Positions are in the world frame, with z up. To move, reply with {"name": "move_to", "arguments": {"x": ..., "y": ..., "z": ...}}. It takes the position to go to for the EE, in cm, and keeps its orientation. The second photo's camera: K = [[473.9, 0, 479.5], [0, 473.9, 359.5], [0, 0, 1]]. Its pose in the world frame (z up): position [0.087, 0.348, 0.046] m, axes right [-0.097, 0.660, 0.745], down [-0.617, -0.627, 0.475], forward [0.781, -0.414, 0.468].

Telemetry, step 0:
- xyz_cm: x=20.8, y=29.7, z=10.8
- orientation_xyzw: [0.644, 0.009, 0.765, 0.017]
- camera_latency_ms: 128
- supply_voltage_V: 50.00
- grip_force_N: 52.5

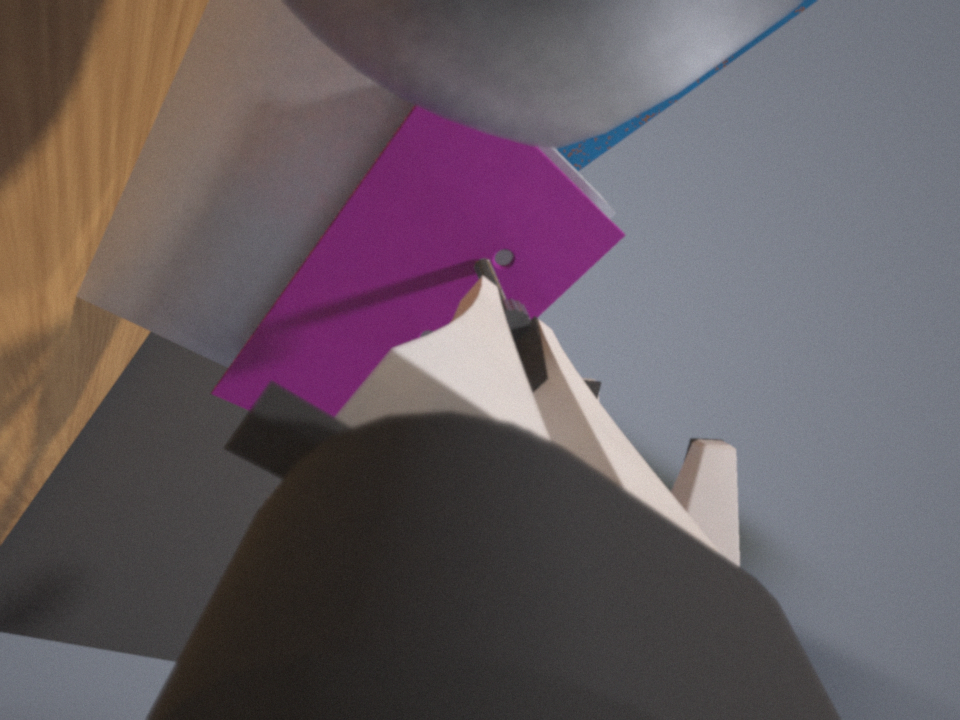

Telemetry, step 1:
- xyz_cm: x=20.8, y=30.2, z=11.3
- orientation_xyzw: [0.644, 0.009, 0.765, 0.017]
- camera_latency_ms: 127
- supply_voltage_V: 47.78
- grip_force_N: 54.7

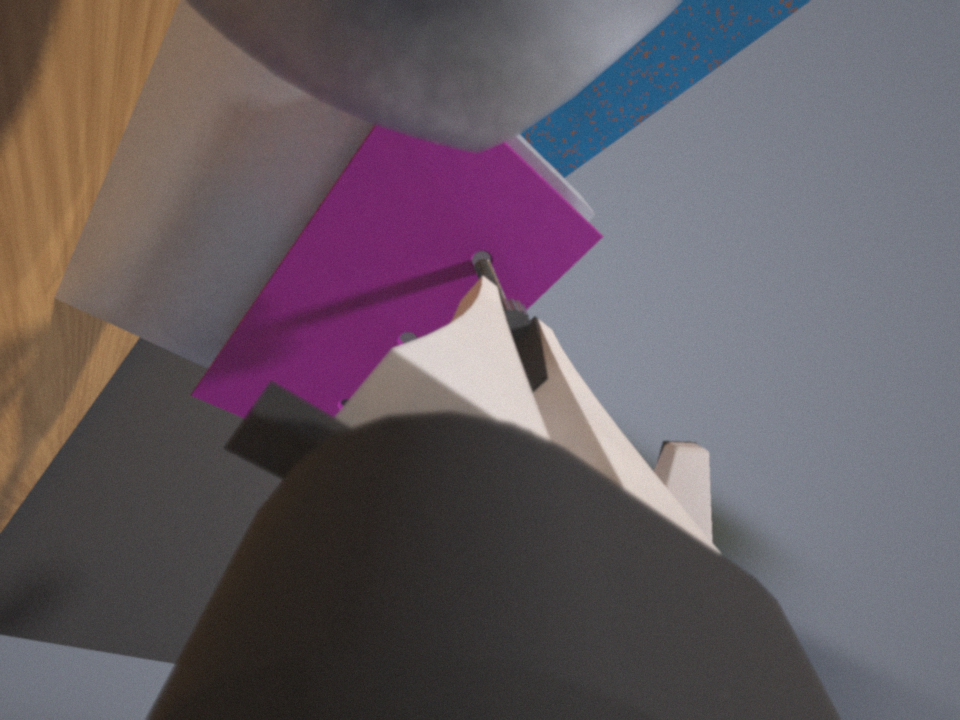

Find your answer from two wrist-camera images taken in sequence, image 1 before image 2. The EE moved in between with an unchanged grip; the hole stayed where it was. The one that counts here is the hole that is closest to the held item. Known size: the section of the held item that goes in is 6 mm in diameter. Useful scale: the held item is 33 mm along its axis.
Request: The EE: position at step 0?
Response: x=20.8, y=29.7, z=10.8

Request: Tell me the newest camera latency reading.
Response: 127 ms
